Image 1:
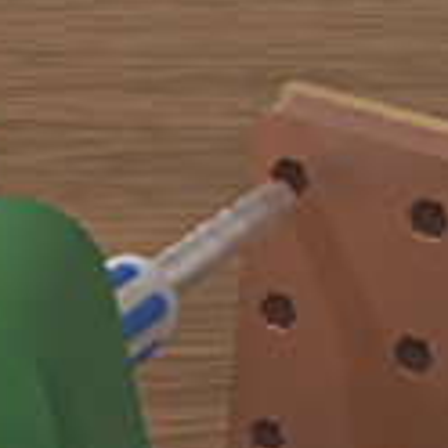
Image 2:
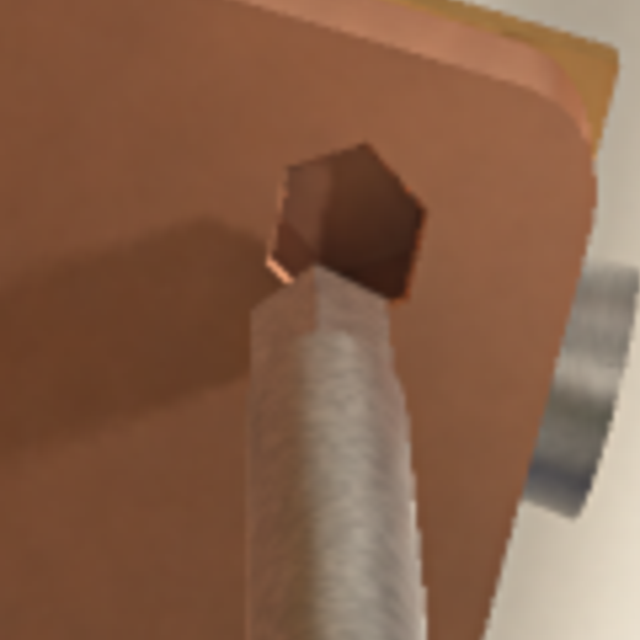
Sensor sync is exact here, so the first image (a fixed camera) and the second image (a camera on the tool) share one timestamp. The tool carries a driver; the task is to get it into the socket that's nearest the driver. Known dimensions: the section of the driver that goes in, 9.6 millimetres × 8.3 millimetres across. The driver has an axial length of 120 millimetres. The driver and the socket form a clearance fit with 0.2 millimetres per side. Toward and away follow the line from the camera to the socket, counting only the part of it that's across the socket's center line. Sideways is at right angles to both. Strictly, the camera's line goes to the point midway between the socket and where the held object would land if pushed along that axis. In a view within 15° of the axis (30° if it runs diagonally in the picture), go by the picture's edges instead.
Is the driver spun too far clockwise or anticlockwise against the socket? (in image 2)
anticlockwise

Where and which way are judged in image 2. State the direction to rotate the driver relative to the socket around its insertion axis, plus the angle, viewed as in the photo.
clockwise, 18°

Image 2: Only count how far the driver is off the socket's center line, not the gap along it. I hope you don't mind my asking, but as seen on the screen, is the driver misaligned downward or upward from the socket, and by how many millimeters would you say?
Downward, 3.3 mm

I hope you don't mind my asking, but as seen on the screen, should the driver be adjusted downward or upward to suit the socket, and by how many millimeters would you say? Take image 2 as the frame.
Upward, 3.3 mm

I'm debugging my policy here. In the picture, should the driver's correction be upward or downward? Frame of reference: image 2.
Upward

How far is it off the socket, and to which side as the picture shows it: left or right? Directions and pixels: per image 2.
1.3 mm to the left

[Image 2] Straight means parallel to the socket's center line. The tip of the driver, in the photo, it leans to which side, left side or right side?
left

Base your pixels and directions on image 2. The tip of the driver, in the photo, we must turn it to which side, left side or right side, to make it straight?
right

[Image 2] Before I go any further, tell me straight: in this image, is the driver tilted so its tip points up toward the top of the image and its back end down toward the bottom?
Yes

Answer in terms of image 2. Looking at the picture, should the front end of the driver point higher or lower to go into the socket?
lower
